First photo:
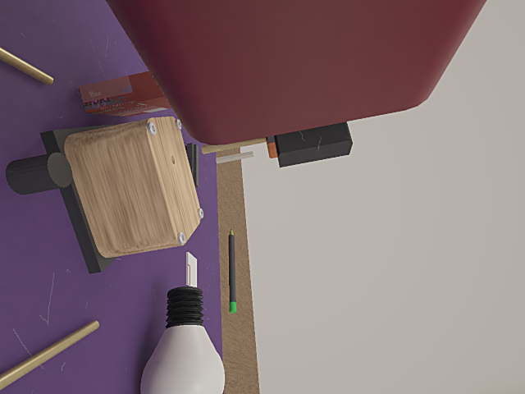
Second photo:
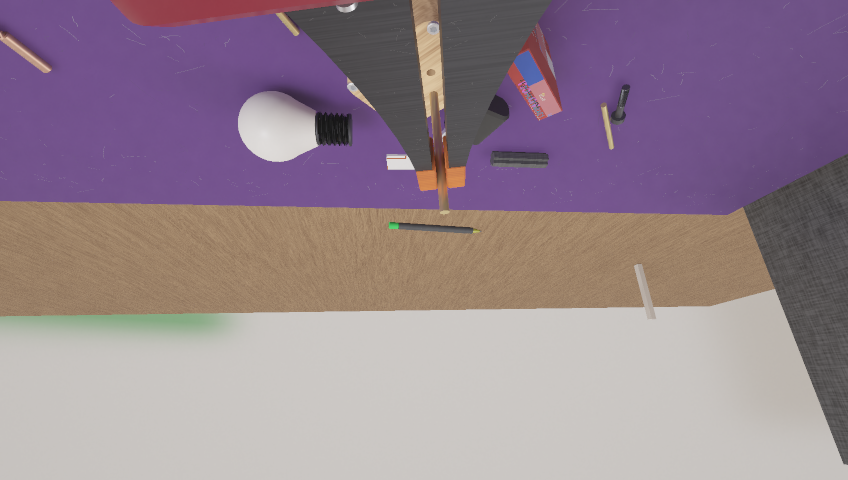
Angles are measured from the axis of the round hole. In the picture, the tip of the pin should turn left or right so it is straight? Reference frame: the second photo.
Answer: right
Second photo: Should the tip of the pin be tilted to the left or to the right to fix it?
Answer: The tip should be tilted to the right.
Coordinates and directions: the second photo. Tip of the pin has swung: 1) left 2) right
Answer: 1
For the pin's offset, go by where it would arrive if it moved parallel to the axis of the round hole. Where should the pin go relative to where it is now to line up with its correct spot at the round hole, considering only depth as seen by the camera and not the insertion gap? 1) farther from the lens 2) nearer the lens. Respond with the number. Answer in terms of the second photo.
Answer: 1
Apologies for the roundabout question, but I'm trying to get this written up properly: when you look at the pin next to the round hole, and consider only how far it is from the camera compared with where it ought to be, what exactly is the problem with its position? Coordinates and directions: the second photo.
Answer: It's too close to the camera
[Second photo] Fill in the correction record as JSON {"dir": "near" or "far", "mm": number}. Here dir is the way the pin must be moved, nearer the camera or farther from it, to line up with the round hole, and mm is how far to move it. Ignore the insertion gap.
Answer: {"dir": "far", "mm": 3.3}
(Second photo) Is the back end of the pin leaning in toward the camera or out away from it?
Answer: away
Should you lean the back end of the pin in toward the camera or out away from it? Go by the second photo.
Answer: toward
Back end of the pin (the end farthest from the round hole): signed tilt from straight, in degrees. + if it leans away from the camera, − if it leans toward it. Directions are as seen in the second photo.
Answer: 3°
